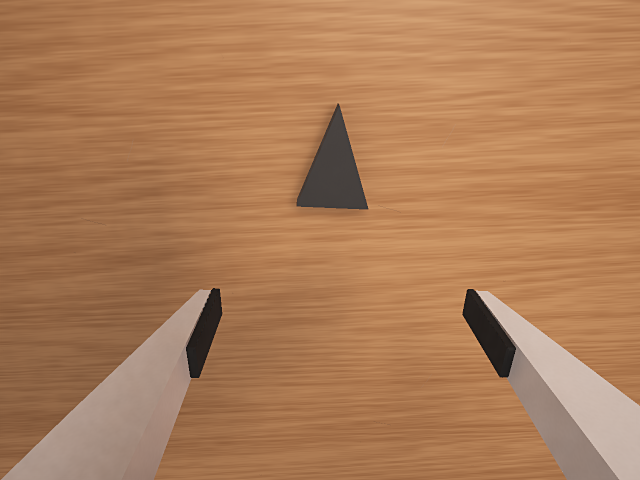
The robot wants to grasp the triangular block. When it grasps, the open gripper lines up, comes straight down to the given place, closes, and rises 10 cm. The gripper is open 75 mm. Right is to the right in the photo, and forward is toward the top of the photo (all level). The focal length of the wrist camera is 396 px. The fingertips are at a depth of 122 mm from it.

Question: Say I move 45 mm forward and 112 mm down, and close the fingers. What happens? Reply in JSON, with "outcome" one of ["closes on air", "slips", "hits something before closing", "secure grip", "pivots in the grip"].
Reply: {"outcome": "secure grip"}
